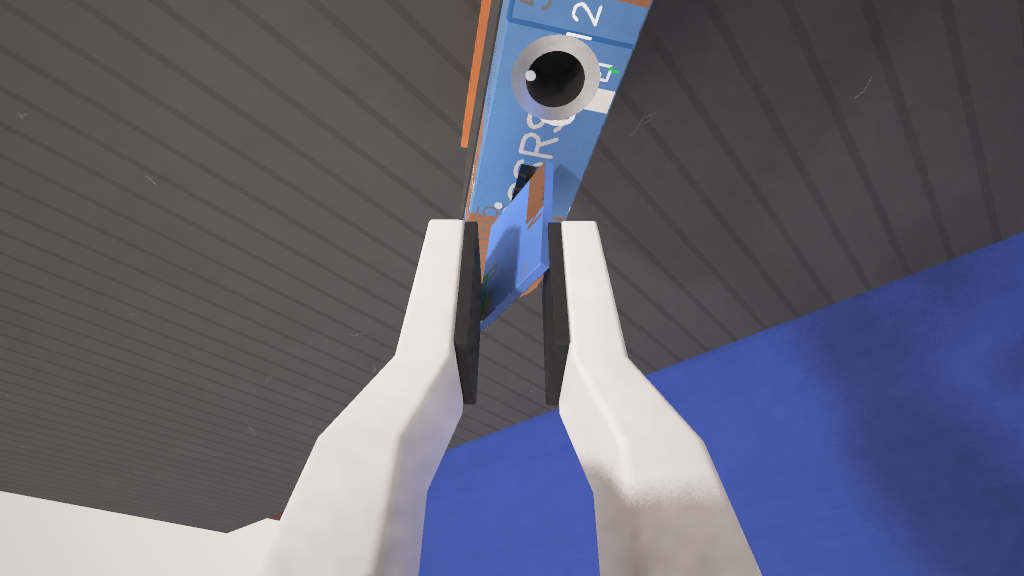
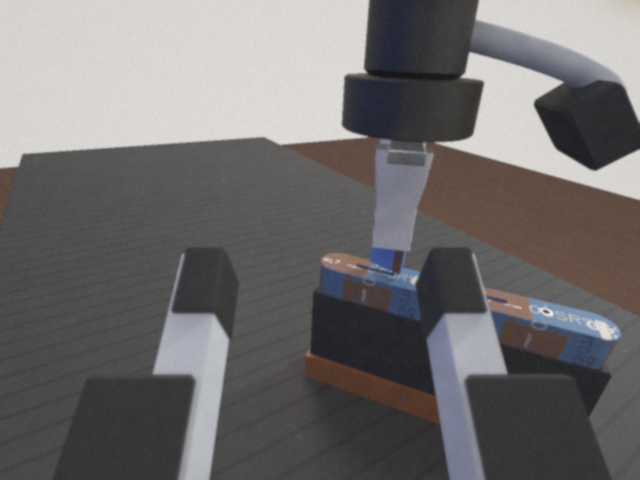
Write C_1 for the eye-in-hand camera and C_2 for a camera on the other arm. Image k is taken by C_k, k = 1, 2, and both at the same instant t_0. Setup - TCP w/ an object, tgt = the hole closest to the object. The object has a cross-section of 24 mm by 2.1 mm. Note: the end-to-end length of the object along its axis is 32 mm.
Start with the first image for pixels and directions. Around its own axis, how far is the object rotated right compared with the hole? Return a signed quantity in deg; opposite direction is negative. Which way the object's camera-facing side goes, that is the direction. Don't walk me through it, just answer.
+20

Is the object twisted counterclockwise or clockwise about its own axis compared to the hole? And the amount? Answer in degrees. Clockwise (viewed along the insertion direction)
Clockwise, 20°

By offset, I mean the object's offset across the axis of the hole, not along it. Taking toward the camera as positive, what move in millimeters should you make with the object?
-6 mm

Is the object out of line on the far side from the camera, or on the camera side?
On the camera side, 6 mm.

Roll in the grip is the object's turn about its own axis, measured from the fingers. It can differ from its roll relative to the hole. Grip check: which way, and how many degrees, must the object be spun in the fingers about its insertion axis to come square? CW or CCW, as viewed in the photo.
CCW 32°

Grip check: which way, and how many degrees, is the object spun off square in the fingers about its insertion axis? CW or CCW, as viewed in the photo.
CW 32°

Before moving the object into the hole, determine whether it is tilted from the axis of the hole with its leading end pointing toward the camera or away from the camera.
Away

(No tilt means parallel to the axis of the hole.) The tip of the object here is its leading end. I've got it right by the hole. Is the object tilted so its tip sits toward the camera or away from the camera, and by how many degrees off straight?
Tip away from the camera, 2°
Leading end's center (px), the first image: (520, 197)
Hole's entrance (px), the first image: (518, 208)
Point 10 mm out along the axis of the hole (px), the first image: (518, 236)
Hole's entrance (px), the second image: (375, 269)
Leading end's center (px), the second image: (384, 267)
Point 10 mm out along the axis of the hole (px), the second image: (376, 256)
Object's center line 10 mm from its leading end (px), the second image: (387, 253)
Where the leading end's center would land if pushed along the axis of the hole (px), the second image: (384, 271)
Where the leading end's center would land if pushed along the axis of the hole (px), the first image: (520, 188)
